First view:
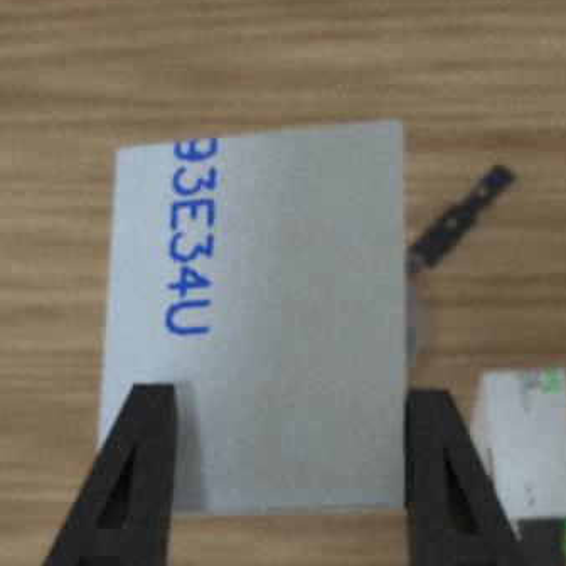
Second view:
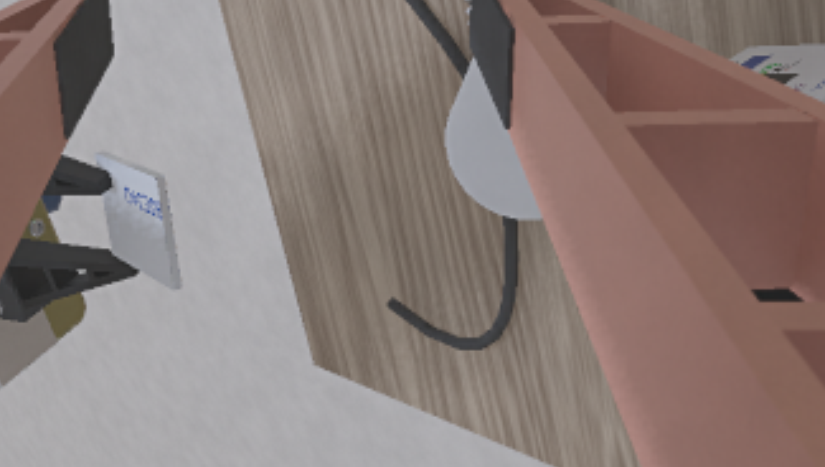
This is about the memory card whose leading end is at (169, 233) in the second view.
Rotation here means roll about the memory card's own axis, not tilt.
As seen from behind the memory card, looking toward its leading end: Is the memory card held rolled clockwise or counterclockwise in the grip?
Counterclockwise
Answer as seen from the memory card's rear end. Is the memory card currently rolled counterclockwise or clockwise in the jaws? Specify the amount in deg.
12° counterclockwise
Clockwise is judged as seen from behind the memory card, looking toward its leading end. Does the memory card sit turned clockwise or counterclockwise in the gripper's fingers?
Counterclockwise
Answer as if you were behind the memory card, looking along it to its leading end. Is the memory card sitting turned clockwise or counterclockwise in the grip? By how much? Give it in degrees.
12° counterclockwise
